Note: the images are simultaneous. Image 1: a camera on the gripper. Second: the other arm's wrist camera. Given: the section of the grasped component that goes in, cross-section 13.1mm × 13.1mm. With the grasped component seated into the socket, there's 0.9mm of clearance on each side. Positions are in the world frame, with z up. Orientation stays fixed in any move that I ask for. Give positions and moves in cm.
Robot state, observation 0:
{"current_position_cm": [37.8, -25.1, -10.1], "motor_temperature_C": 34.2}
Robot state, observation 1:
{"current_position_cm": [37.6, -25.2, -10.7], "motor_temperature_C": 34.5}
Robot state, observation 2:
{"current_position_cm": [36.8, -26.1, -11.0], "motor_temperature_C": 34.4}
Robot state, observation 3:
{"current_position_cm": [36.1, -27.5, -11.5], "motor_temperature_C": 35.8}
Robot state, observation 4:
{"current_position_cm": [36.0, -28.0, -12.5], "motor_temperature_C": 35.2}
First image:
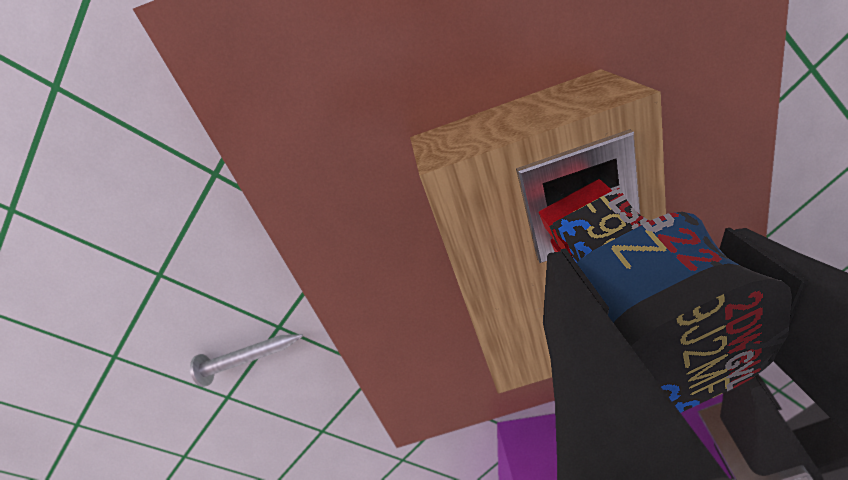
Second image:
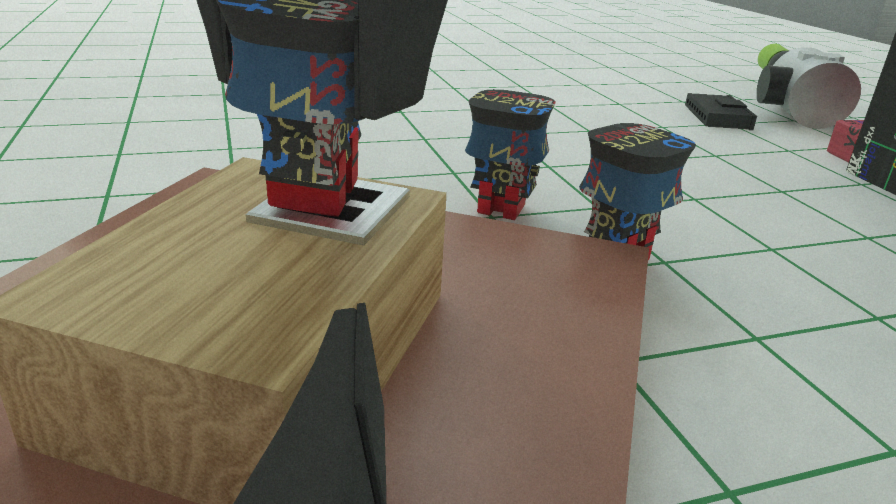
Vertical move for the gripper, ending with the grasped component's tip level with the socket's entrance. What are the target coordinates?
[36.0, -28.0, -12.6]
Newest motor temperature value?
35.2 C
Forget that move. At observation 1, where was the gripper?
[37.6, -25.2, -10.7]
